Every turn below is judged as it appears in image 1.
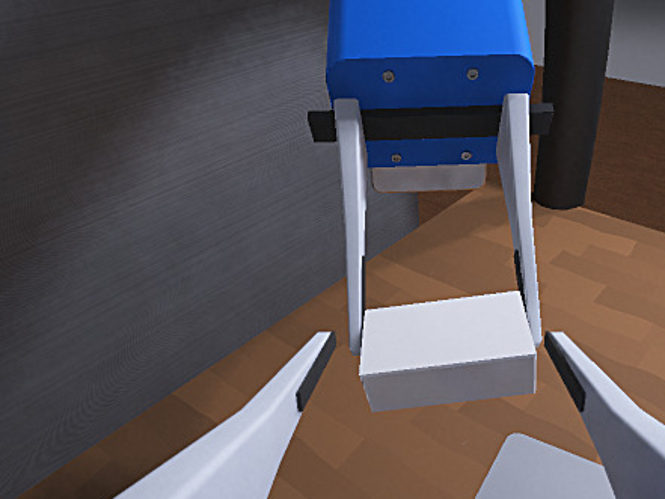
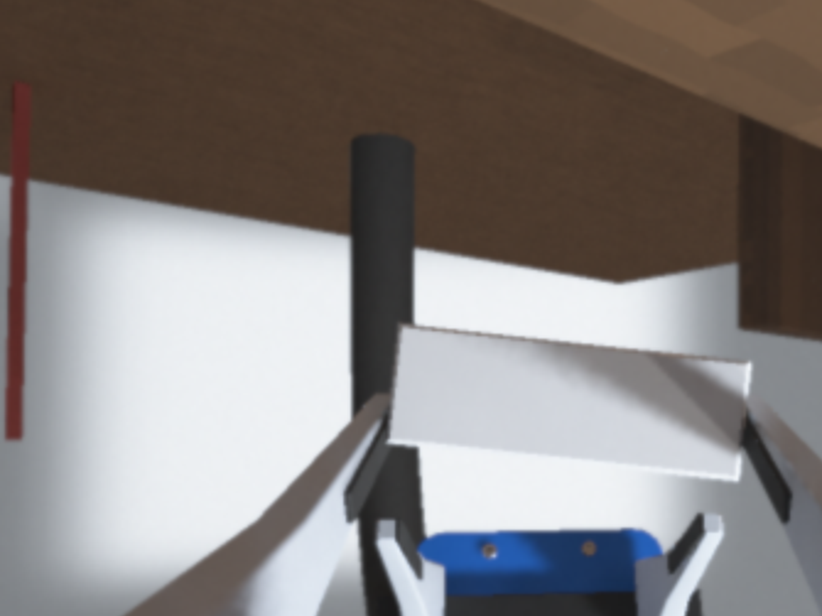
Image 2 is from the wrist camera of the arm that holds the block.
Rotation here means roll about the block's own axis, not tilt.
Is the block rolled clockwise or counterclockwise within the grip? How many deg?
Counterclockwise, 6 degrees
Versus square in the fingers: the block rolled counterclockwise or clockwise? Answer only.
Counterclockwise
